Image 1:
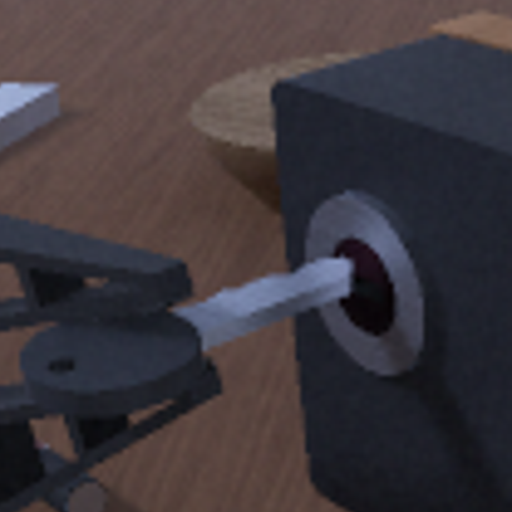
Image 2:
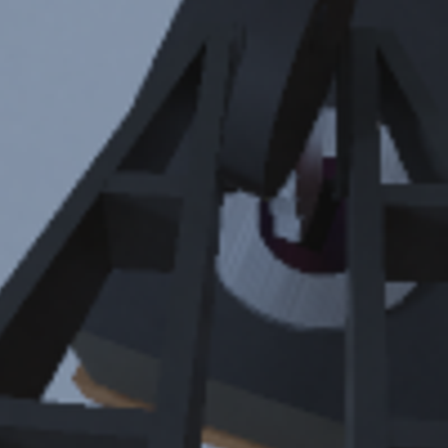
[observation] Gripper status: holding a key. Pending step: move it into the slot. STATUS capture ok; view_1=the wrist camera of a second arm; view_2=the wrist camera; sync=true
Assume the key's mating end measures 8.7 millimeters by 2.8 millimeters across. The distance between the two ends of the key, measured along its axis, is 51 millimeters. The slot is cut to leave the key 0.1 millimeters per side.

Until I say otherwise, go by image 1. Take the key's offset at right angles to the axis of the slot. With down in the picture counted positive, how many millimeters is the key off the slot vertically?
-3.2 mm
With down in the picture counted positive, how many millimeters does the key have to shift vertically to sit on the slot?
3.2 mm
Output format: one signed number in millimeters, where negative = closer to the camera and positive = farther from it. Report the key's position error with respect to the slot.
1.1
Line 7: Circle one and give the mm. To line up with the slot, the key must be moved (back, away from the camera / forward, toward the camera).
Forward, toward the camera, 1.1 mm
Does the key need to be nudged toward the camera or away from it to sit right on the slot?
Toward it
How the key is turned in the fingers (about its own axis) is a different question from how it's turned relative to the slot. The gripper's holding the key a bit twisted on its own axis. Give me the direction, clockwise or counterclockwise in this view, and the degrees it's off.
Clockwise, 19°
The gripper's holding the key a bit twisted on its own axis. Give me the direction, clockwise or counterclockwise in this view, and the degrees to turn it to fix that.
Counterclockwise, 19°
